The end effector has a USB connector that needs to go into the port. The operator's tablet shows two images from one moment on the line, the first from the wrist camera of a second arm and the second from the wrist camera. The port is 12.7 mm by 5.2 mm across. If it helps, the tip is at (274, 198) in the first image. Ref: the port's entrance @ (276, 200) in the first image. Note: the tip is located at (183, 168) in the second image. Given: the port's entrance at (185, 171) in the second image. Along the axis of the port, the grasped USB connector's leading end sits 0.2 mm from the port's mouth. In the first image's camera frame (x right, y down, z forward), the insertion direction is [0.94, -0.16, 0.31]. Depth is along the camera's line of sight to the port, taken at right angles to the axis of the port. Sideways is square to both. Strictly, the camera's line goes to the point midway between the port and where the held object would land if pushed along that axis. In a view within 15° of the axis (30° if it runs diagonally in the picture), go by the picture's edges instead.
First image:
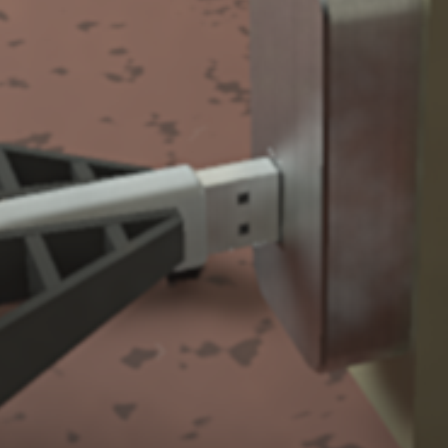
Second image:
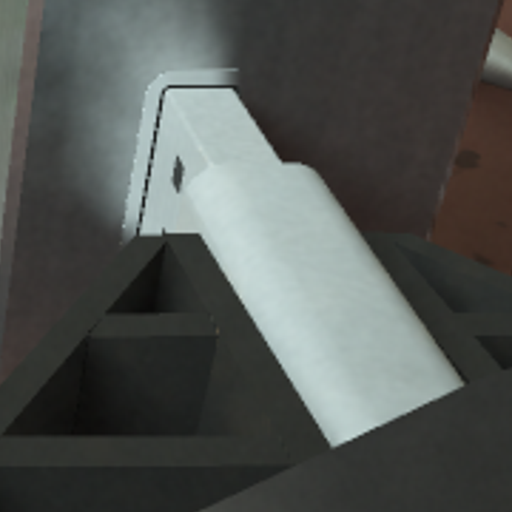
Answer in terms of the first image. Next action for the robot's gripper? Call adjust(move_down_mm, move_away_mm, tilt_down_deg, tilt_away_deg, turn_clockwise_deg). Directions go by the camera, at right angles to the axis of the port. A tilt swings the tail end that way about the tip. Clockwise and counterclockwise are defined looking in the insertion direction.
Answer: adjust(0.3, 0.0, 0, 0, 0)

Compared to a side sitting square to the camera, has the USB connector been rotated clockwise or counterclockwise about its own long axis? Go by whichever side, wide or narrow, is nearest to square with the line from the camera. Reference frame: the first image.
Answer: Clockwise
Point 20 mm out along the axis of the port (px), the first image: (146, 227)
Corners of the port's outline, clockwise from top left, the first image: (269, 155), (282, 172), (282, 246), (270, 228)
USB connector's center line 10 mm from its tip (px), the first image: (210, 211)
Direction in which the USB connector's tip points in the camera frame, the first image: [0.94, -0.16, 0.32]
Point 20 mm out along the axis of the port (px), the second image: (275, 339)
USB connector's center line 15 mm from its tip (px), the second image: (248, 289)
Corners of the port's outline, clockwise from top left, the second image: (162, 84), (242, 84), (207, 251), (132, 251)
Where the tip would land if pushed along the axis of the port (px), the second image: (182, 167)
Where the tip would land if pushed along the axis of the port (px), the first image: (275, 198)

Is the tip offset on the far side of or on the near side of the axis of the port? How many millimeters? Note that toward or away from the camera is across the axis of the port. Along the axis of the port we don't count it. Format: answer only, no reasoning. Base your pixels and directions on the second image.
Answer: 0.3 mm to the near side
